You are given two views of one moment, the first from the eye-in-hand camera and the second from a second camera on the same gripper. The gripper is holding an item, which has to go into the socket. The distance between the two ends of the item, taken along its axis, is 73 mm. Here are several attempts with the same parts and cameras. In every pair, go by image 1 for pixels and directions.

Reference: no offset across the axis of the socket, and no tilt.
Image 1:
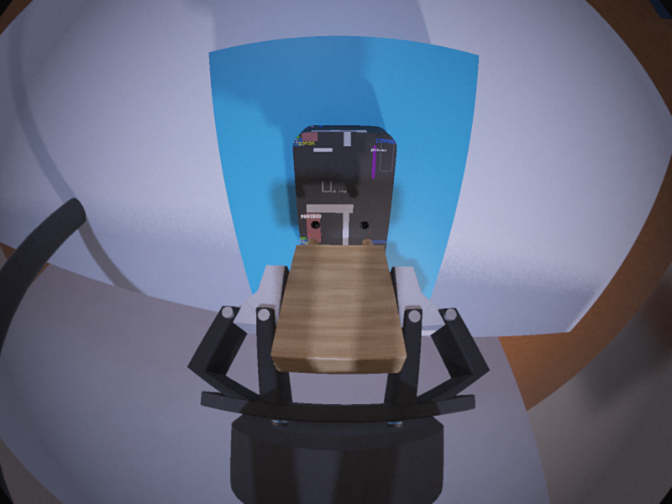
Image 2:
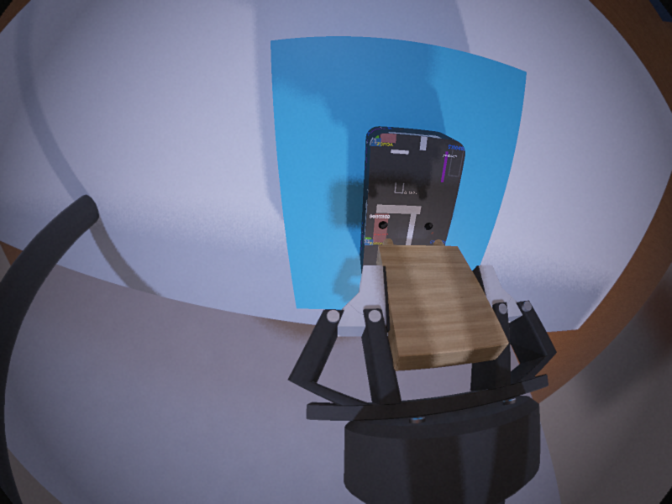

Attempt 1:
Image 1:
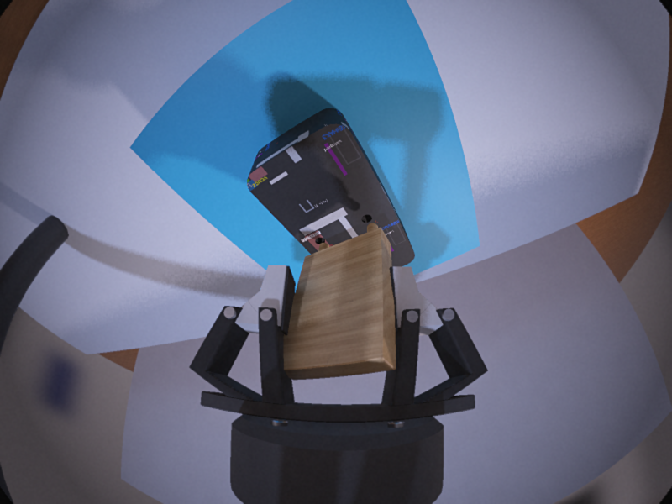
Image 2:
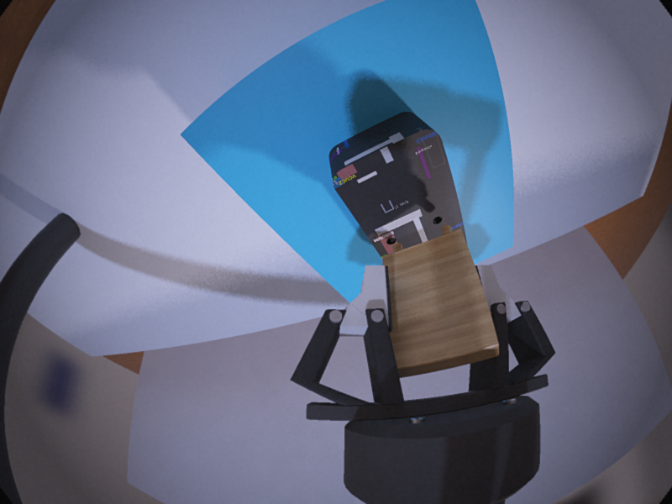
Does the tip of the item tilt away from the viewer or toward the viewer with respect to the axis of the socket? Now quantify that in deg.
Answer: 5° away

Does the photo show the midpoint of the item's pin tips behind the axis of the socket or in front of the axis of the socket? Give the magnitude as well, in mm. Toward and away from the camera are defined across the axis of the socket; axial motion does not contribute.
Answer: 1 mm in front

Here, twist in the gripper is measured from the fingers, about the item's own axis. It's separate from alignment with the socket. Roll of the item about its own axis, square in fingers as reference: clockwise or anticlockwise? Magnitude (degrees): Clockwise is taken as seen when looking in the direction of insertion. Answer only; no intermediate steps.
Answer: 31° anticlockwise
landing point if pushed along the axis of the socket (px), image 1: (346, 228)
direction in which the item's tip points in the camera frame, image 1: [0.11, -0.68, 0.73]

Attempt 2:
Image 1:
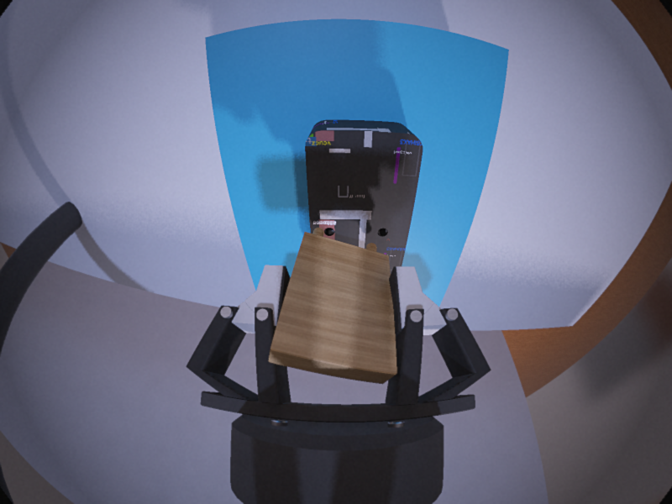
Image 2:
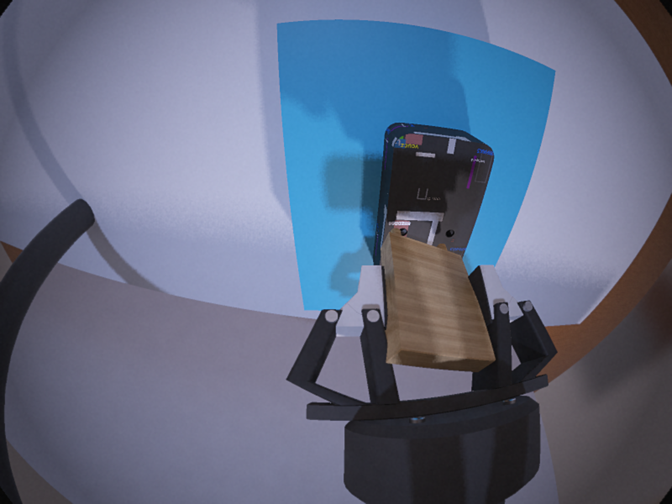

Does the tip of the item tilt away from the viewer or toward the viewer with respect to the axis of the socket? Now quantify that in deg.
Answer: 0°

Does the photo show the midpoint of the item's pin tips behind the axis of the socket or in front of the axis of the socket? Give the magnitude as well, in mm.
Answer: 0 mm

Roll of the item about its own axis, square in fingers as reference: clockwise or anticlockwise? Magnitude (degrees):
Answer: 16° clockwise
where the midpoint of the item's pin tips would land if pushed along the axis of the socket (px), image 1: (345, 233)
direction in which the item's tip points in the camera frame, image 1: [0.09, -0.64, 0.76]

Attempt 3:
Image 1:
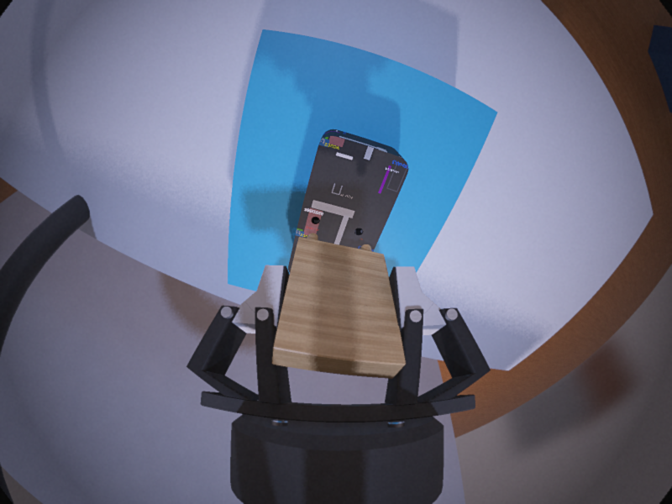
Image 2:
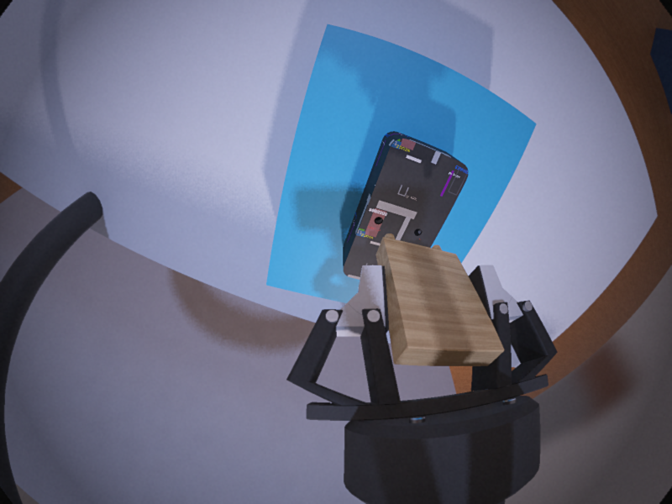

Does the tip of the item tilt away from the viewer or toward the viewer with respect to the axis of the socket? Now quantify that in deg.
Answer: 0°

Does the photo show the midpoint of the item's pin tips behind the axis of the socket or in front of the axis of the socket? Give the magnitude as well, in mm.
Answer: 7 mm in front

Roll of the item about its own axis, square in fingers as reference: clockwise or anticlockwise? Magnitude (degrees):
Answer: 13° clockwise
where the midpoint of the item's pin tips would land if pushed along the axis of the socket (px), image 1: (340, 216)
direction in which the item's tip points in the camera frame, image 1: [0.02, -0.58, 0.81]

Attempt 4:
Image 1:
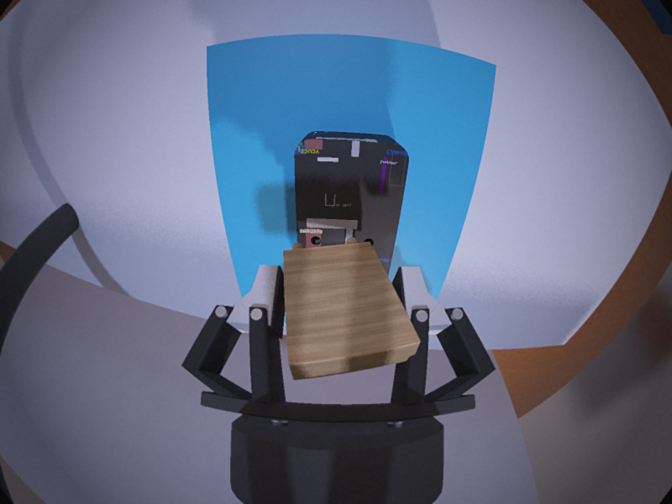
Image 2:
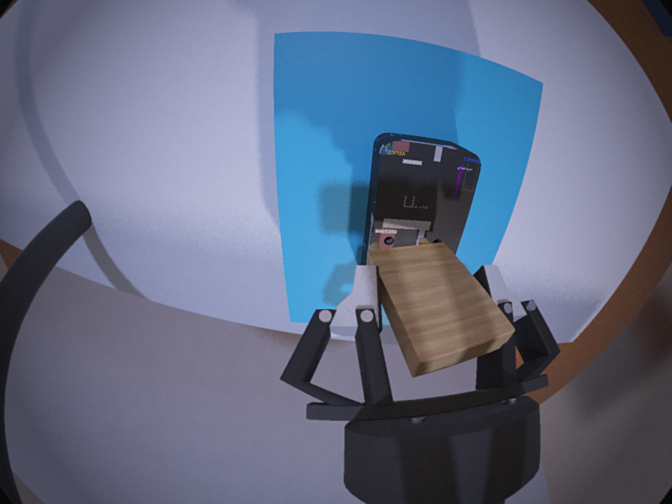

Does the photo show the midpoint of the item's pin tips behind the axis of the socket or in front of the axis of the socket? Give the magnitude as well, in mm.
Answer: 1 mm in front

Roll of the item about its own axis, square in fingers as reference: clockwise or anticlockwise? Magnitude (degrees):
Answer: 0°
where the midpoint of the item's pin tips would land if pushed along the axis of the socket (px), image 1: (324, 239)
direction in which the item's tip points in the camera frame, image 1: [-0.18, -0.56, 0.81]
